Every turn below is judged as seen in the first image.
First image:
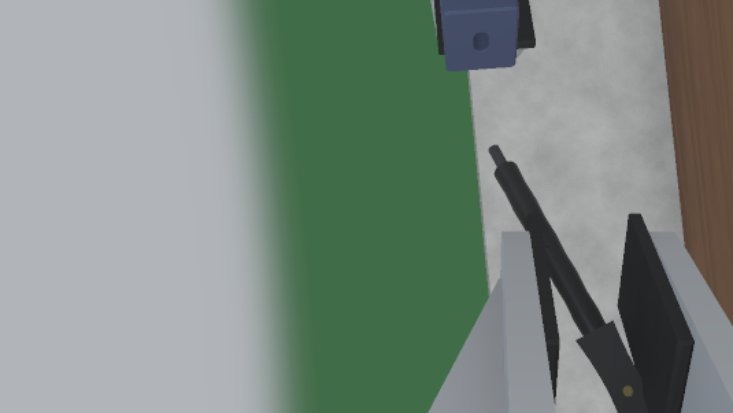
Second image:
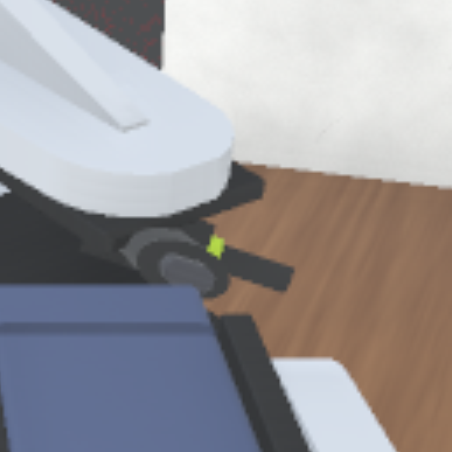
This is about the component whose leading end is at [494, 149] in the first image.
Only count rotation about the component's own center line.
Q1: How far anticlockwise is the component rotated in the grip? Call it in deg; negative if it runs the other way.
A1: 16

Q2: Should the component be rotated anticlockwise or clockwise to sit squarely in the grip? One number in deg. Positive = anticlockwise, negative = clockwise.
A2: -16
